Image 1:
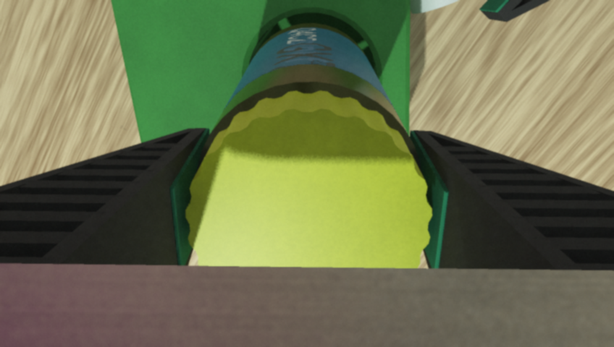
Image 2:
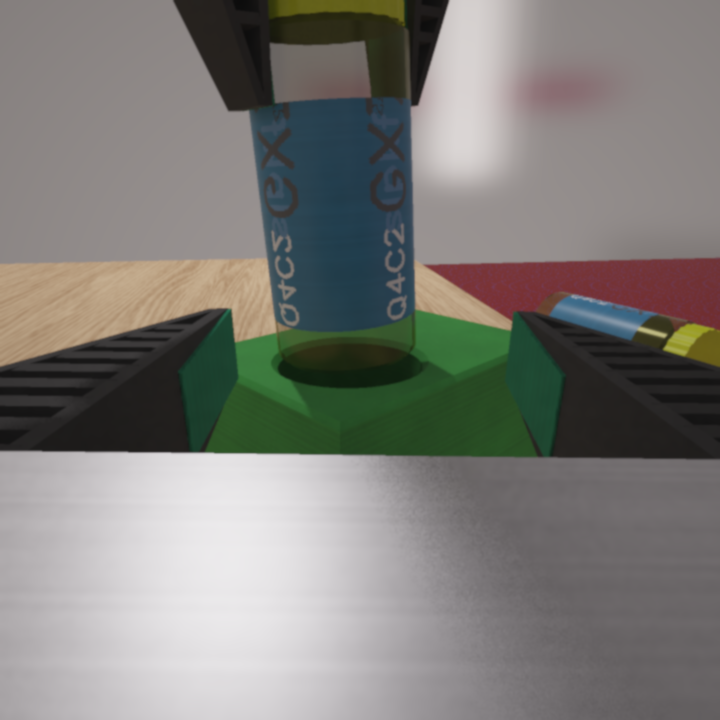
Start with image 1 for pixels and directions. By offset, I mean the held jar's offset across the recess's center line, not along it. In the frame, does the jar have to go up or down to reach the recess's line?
It has to go up in the frame.

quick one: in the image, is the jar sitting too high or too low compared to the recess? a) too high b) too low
b

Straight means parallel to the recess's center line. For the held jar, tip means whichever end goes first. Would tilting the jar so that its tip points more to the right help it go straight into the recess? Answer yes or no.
yes
